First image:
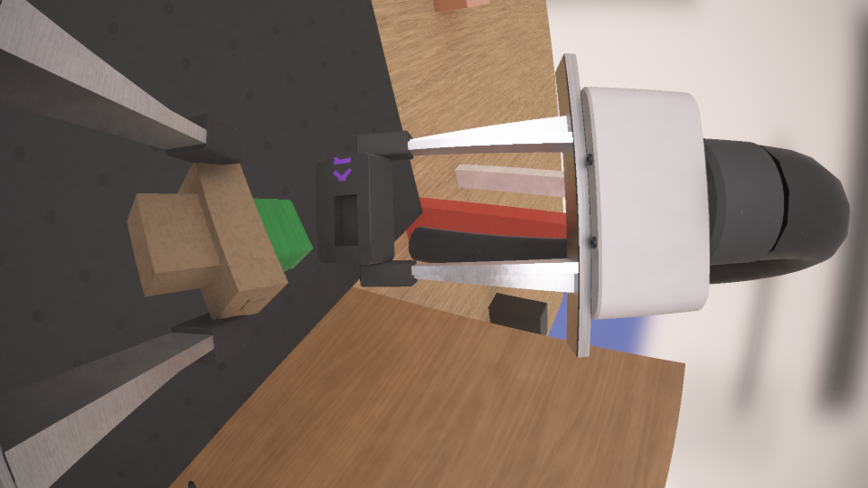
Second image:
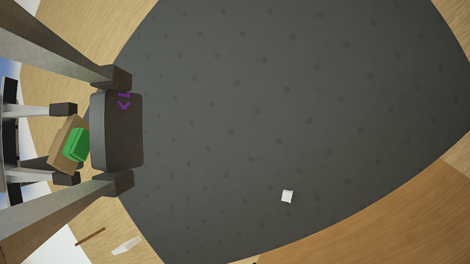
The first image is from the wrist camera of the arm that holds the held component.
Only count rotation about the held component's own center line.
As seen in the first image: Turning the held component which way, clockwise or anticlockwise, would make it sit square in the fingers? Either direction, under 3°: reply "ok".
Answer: Clockwise

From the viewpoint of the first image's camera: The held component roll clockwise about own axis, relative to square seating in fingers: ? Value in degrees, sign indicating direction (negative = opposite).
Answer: -32

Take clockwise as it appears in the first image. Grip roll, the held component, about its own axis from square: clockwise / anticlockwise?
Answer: Anticlockwise
